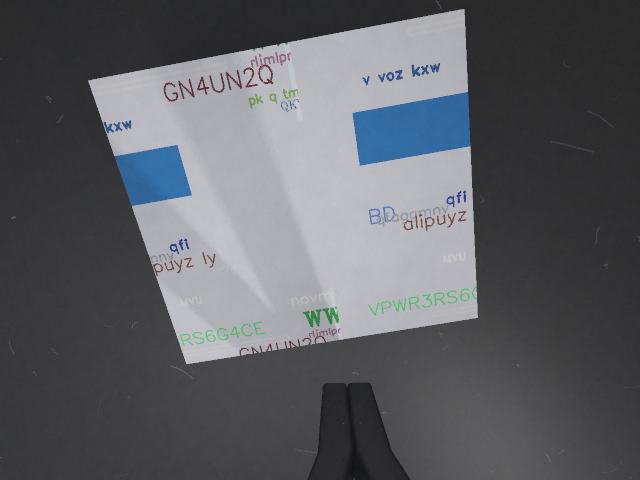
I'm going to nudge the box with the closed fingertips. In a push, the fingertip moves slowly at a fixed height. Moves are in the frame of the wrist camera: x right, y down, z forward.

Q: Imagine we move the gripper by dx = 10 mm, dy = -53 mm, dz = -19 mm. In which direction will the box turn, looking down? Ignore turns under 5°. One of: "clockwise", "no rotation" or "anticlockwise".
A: anticlockwise

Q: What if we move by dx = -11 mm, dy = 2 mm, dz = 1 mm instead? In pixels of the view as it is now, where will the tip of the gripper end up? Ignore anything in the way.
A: (313, 402)

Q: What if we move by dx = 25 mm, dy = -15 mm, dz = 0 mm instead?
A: (426, 351)

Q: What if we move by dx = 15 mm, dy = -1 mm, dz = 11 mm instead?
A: (389, 383)

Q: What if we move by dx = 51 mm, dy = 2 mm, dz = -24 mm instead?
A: (550, 442)

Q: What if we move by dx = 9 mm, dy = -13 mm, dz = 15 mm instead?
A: (369, 346)

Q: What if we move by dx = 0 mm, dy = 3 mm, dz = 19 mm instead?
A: (343, 387)
